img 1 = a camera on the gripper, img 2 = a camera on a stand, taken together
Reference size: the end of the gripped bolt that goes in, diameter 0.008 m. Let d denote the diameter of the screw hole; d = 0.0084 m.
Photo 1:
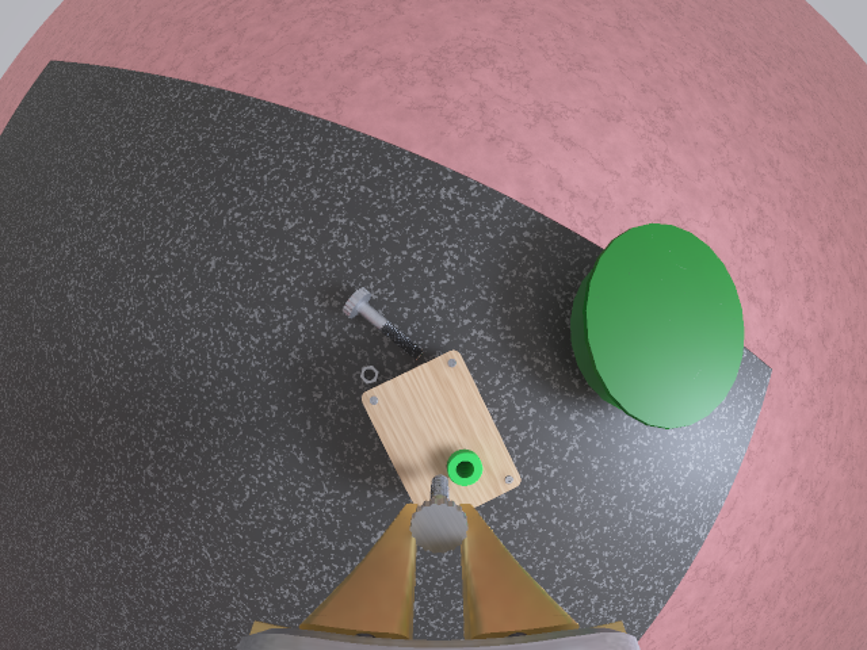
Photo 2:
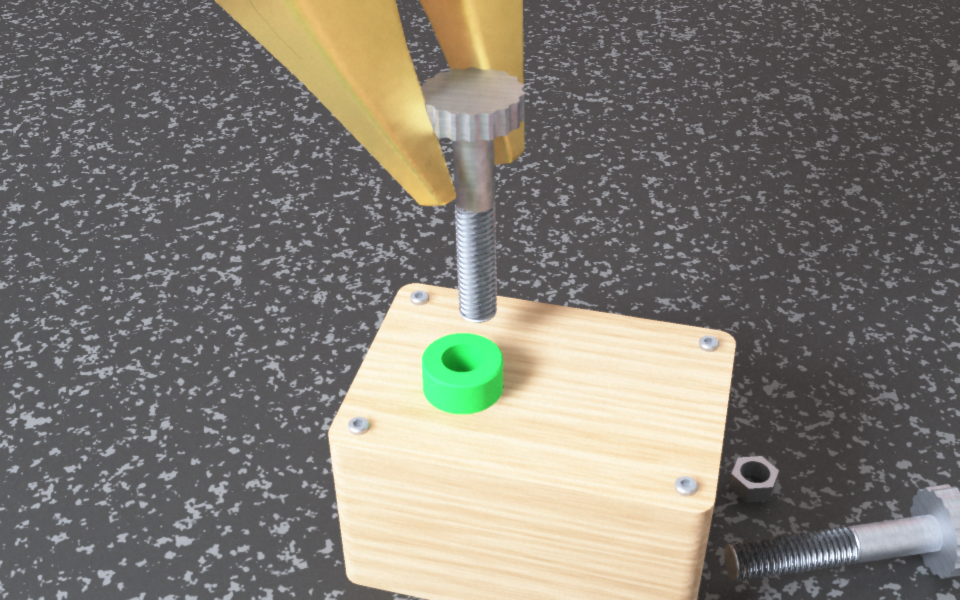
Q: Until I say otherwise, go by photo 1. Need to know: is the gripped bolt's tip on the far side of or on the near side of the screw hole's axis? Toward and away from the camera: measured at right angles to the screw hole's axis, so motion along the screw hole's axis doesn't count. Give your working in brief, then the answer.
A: Photo 1: tip at (439, 482), screw hole at (465, 469)
Photo 2: tip at (478, 312), screw hole at (462, 358)
Let g be the gap along the axis, d the offset away from photo 1's camera, and s the offset to the right in photo 1
s ≈ -12.4 mm
In photo 1 it looks 2.1 mm out along the axis: 0.26 g + 0.96 d + 0.13 s = 2.1
In photo 2 it looks 9.4 mm out along the axis: 0.74 g + 0.35 d - 0.57 s = 9.4
Solving: g = 1.5 mm, d = 3.5 mm
So: far side
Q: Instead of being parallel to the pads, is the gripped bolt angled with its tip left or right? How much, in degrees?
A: right, 1°
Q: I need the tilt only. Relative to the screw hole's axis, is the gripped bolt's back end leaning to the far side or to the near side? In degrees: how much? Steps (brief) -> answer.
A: Tip at (439, 482)
50 mm back along its center line: (439, 528)
If it were straight, that would be at (442, 523)
The difference has a component of 4.3 px to the far side
At about 2.69 px/mm, that's 4.3 / 2.69 = 1.6 mm
Its back end leans asin(1.6 / 50) = 2° that way, so its tip points to the near side
So: far side, 2°
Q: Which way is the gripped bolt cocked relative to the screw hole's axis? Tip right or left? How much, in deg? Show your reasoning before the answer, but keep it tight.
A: Tip at (439, 482)
50 mm back along its center line: (439, 528)
If it were straight, that would be at (442, 523)
The difference has a component of 4.6 px left
At about 3.05 px/mm, that's 4.6 / 3.05 = 1.5 mm
Its back end leans asin(1.5 / 50) = 2° that way, so its tip points right
So: right, 2°
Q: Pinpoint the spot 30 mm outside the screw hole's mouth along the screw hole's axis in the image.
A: (471, 488)
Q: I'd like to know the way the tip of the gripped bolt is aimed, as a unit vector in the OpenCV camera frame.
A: [0.04, 0.10, 0.99]
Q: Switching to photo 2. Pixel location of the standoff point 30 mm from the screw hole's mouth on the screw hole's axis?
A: (459, 236)
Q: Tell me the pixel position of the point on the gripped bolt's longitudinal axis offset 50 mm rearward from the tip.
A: (471, 92)
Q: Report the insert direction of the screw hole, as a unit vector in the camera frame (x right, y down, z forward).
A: [0.01, 0.77, 0.63]
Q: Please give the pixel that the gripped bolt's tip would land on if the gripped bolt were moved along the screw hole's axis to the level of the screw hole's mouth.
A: (478, 317)
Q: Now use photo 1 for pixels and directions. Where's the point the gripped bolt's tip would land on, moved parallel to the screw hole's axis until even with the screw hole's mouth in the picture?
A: (439, 481)
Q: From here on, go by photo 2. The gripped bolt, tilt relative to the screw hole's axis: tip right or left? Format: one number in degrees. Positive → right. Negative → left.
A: 1
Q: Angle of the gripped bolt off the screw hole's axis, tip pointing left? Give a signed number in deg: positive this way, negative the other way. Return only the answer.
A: -1
